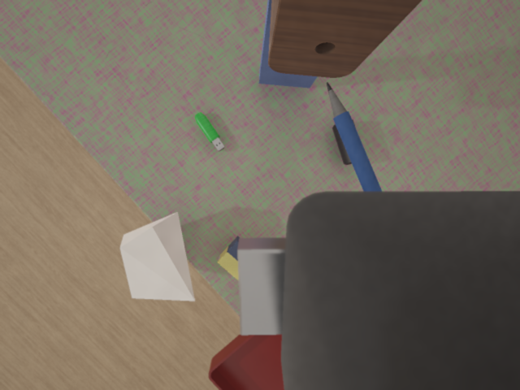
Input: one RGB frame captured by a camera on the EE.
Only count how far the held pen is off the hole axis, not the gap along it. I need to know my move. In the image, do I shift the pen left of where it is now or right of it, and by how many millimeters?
Left of it, 2.2 mm

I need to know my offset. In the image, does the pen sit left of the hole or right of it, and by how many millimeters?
Right of it, 2.2 mm

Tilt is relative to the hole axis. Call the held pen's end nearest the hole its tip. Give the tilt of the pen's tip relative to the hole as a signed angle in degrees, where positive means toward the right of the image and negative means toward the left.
-26°

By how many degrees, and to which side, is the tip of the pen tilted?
26° to the left

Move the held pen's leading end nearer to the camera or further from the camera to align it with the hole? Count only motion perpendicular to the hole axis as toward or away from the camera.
further

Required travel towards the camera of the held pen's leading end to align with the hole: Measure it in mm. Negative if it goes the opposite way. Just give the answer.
-7.4
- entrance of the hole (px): (325, 48)
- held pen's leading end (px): (327, 82)
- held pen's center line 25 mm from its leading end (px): (346, 129)
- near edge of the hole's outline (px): (325, 42)
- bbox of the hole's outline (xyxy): [315, 42, 335, 54]
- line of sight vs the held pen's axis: 73°
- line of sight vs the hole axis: 60°
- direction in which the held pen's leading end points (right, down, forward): [-0.39, -0.92, 0.00]
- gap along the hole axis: 20.7 mm
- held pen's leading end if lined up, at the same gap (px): (322, 89)
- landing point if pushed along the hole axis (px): (330, 39)
